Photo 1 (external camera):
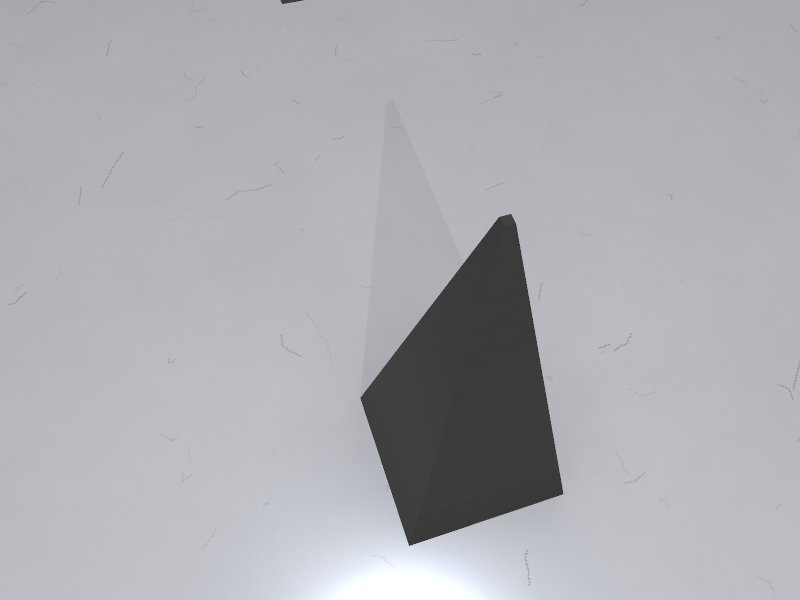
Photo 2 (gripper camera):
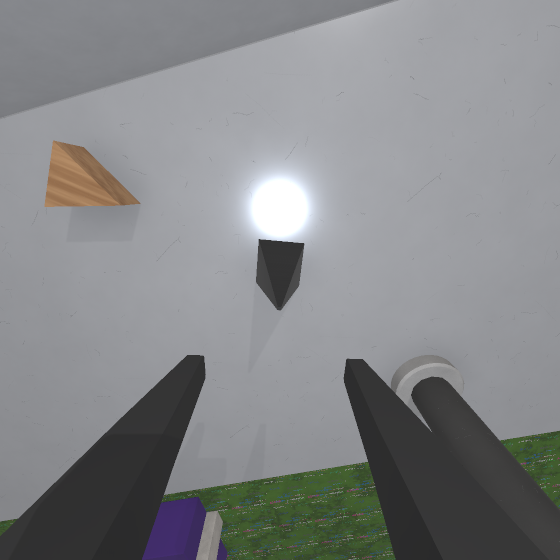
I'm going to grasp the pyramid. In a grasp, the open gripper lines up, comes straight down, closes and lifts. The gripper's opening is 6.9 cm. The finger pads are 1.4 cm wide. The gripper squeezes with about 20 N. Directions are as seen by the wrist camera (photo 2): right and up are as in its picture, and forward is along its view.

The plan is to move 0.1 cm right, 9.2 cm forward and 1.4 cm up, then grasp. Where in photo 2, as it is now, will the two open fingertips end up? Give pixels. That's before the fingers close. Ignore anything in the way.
(237, 312) and (318, 314)

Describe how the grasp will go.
The fingers miss it, and close on air.
